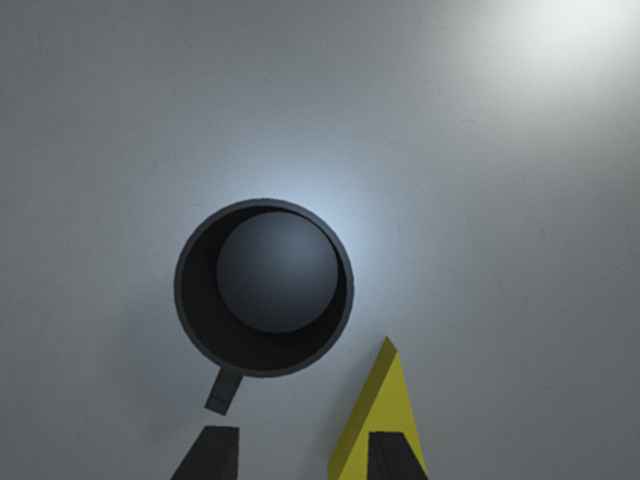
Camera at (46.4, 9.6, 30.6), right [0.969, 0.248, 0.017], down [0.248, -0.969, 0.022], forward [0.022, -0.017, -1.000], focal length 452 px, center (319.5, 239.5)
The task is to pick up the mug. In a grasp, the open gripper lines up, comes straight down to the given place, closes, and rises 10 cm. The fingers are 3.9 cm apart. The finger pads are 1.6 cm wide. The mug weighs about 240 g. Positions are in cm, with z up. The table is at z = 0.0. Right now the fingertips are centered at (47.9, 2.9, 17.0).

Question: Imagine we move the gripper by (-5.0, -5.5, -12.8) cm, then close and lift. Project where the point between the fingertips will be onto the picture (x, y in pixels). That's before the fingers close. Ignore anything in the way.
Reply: (202, 416)

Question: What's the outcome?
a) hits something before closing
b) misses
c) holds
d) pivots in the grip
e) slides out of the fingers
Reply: b

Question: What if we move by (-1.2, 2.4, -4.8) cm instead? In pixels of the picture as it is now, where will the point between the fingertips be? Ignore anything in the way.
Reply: (291, 331)

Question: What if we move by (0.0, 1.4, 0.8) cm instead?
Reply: (315, 420)

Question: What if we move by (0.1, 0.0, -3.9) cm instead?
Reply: (308, 405)
